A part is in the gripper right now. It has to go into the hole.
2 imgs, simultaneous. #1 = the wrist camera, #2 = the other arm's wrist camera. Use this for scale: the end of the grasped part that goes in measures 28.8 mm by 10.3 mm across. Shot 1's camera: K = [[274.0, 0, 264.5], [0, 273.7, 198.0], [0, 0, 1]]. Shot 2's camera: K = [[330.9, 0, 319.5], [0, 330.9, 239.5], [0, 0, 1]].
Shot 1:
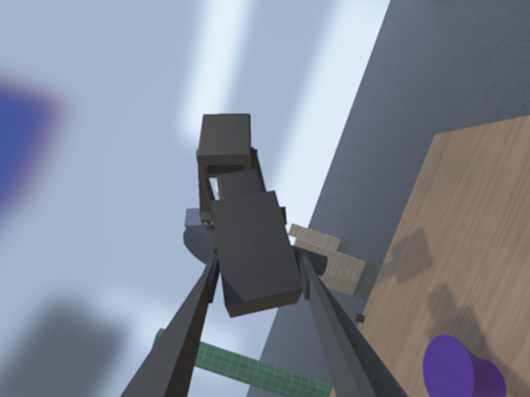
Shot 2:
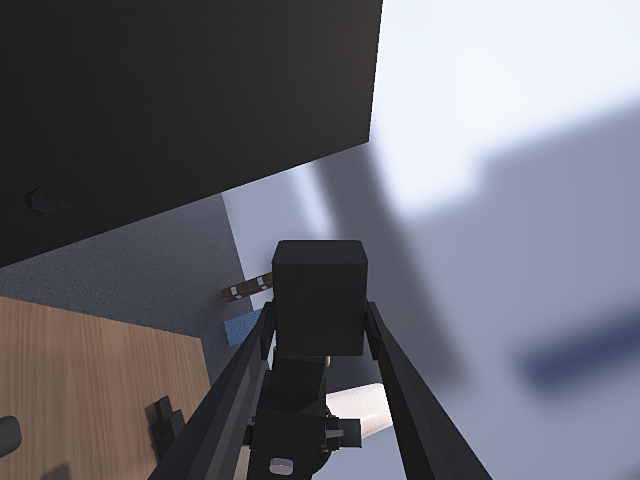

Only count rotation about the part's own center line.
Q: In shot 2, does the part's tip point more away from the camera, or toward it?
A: toward
